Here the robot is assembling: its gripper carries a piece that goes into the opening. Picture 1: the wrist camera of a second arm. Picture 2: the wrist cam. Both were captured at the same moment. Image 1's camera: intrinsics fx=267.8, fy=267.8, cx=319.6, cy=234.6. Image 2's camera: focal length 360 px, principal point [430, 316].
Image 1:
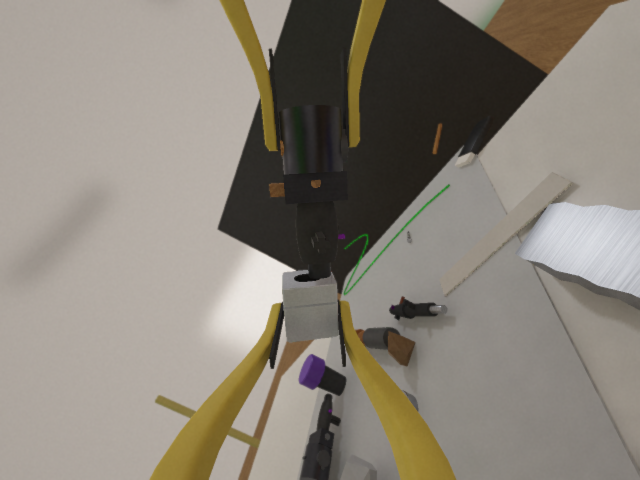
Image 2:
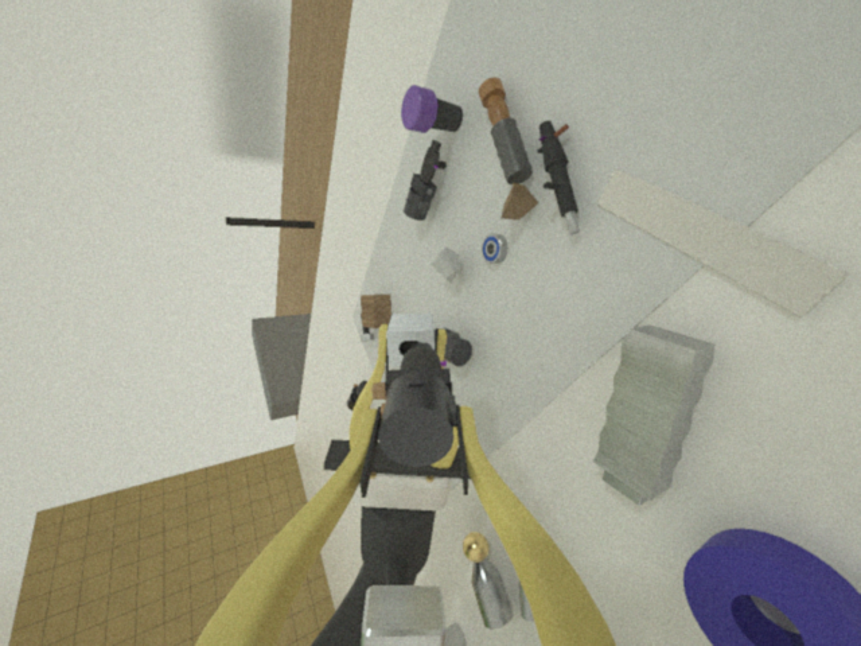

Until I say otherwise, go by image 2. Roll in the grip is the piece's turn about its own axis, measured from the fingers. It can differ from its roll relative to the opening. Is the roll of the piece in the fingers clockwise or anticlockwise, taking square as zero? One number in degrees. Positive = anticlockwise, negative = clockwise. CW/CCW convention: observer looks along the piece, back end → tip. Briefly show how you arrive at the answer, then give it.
Across its tip, its midline runs from [412, 348] to [431, 348]
Square in the fingers, that would run from [412, 348] to [431, 348]
So it's rolled about 0°
Final answer: 0
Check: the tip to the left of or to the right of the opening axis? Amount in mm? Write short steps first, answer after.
Tip at [421, 348], opening at [411, 348]
Gap along the axis ≈ 0.2 mm
Pushed straight in, it lands at [421, 348]
Its miss has a component of 10.7 px to the right
Scale that way ≈ 2.13 px/mm
Offset = 10.7 / 2.13 = 5.0 mm
Final answer: Right, 5.0 mm
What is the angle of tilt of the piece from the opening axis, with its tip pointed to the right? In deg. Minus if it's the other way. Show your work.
Tip at [421, 348]
50 mm back along its center line: [417, 410]
If it were straight, that would be at [418, 411]
The difference has a component of 0.5 px to the left
At about 2.95 px/mm, that's 0.5 / 2.95 = 0.2 mm
Its back end leans asin(0.2 / 50) = 0° that way
Final answer: 0
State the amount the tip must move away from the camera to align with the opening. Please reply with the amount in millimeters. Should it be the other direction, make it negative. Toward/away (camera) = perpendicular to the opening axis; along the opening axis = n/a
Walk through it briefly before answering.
Image 2: tip at [421, 348], opening at [411, 348]
Image 1: tip at [319, 275], opening at [308, 277]
Let g be the gap along the axis, d the offset away from image 2's camera, and s the offset to the right in image 2
s ≈ 5.0 mm
In image 2 it looks -0.8 mm out along the axis: 0.43 g + 0.9 d - 0.03 s = -0.8
In image 1 it looks 0.3 mm out along the axis: 0.92 g - 0.38 d - 0.03 s = 0.3
Solving: g = 0.2 mm, d = -0.8 mm
Final answer: 0.8
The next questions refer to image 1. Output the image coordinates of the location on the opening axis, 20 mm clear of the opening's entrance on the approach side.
[304, 231]
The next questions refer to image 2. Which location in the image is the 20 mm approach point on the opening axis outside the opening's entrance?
[408, 369]
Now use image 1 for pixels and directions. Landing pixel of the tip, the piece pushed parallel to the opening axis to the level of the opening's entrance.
[319, 276]
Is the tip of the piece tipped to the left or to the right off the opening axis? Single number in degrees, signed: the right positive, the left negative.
0
